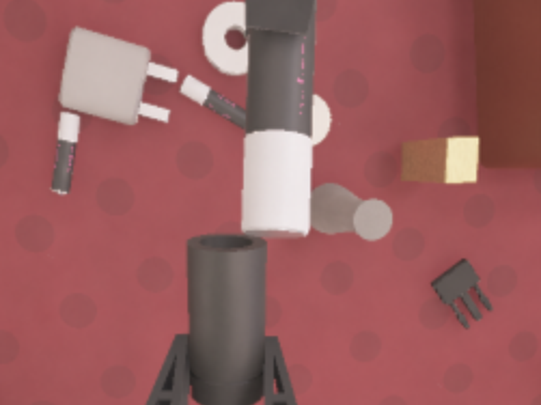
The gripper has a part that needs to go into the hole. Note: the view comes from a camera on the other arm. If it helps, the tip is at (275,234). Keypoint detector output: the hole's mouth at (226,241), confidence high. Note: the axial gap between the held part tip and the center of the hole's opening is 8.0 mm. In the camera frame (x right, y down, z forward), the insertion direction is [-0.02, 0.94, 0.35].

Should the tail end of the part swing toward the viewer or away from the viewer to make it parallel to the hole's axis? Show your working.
If it were straight, the part would be seen about 78° from end-on
It's seen about 98° from end-on
Its tail end leans 98 - 78 = 20° away from the viewer, so its tip points toward the viewer
=> toward
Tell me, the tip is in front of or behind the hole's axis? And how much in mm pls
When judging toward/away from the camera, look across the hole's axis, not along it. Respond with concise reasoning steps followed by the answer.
Tip at (275,234), hole at (226,241)
Gap along the axis ≈ 8.0 mm
Pushed straight in, it lands at (273,283)
Its miss has a component of 40.0 px toward the viewer
Scale that way ≈ 1.41 px/mm
Offset = 40.0 / 1.41 = 28.4 mm
=> 28.4 mm in front
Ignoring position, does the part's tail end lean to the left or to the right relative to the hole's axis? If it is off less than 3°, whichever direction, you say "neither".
neither
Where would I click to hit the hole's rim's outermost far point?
(227,235)
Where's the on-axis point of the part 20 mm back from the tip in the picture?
(279,106)
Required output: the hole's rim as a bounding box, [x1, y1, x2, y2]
[199, 235, 253, 248]
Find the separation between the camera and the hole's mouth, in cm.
12.5 cm
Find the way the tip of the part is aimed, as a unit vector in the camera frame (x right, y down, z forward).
[-0.03, 1.00, 0.00]
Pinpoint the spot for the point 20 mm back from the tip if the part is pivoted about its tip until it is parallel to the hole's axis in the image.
(278,98)
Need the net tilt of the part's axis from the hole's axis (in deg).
20
